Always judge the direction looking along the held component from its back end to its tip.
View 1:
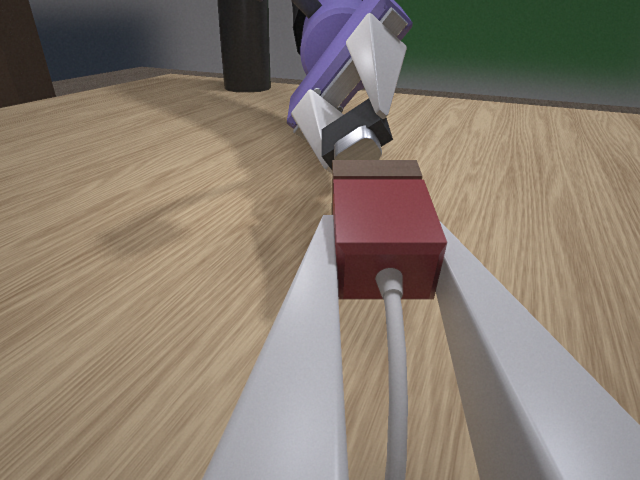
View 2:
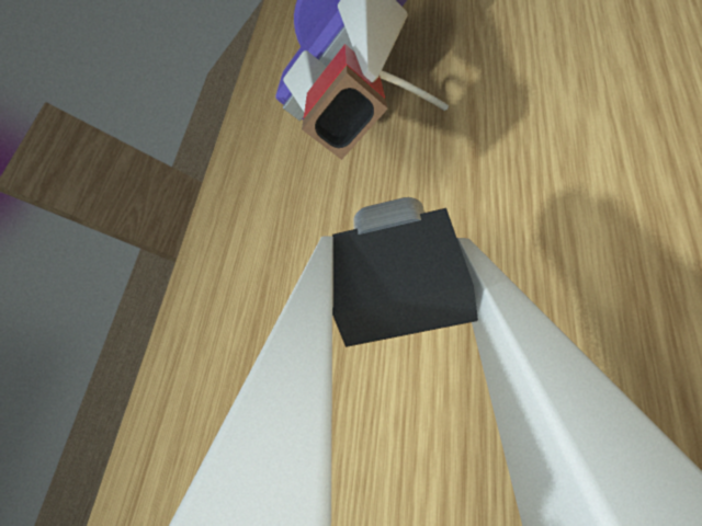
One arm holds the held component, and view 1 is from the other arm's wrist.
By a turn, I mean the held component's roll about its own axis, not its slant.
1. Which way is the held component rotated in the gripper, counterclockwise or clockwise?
counterclockwise
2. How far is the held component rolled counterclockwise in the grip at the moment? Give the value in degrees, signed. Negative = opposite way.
16.7
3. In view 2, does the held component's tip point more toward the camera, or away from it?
away
